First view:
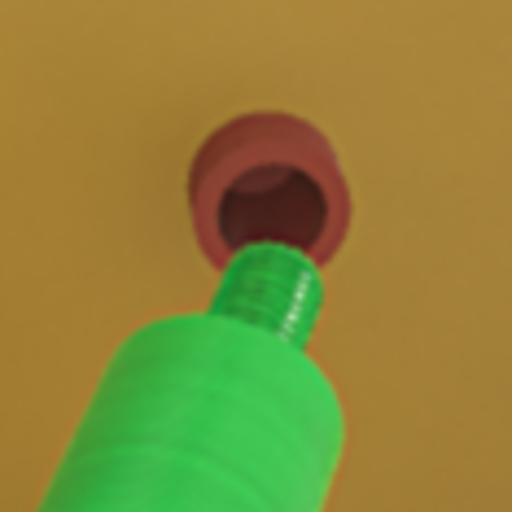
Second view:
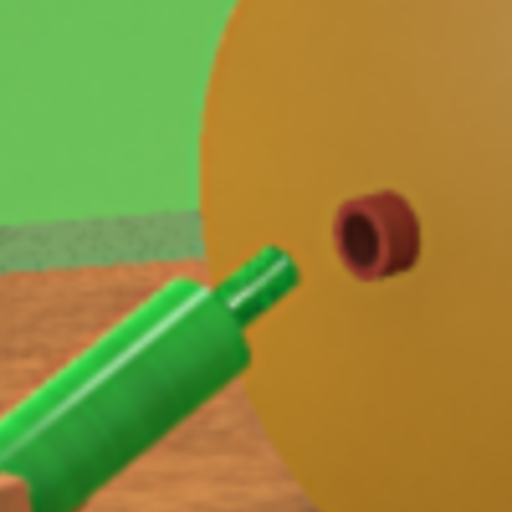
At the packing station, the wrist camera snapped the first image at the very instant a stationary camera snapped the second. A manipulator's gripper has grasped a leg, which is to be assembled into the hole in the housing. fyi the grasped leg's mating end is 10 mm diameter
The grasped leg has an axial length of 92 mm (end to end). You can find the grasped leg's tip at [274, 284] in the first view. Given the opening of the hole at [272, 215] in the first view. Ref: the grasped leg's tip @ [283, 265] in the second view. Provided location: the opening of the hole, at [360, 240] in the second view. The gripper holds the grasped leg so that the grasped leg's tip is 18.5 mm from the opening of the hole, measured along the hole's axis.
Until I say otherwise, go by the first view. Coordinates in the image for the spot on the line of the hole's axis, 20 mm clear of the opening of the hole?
[294, 297]
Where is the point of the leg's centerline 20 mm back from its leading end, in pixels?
[221, 412]
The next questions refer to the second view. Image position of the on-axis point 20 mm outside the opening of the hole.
[280, 261]
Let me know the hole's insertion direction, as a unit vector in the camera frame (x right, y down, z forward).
[0.79, -0.24, 0.57]
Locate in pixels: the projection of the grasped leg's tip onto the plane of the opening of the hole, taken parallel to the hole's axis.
[356, 245]
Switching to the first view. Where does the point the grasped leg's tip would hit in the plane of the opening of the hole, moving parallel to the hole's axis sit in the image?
[255, 209]
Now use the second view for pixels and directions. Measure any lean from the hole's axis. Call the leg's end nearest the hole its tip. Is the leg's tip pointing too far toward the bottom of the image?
No
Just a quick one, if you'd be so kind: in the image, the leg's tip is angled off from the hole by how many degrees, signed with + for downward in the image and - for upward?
-21°
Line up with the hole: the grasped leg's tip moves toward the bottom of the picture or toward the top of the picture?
up
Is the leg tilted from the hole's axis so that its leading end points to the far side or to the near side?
near side
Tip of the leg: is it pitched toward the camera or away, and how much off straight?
Toward, 6°
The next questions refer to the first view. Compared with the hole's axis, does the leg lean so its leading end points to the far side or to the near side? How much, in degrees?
5° to the near side
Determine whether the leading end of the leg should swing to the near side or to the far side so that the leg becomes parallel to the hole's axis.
far side
